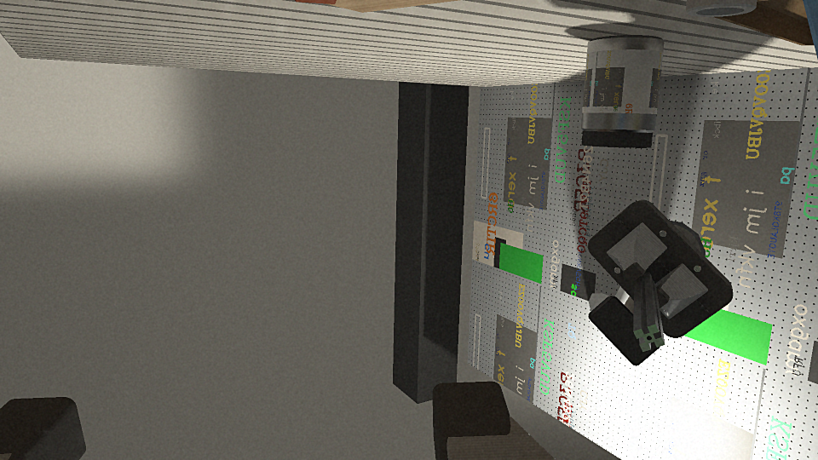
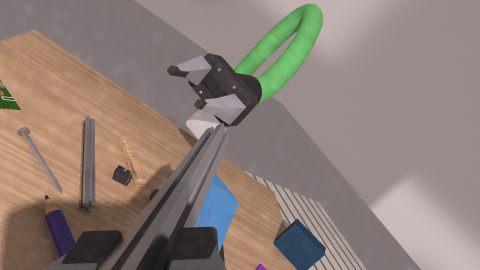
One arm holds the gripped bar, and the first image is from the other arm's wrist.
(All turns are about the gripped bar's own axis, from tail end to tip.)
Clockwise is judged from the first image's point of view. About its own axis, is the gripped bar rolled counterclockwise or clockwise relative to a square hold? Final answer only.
Clockwise

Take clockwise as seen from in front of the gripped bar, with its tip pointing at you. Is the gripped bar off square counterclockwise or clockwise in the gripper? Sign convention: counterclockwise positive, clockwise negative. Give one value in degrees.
-18.6

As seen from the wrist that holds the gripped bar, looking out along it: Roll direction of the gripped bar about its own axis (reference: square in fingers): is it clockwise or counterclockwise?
Counterclockwise

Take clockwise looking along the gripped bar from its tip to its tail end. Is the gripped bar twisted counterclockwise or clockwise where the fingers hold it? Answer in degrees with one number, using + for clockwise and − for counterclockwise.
18.6

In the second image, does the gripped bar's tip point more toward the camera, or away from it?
Away
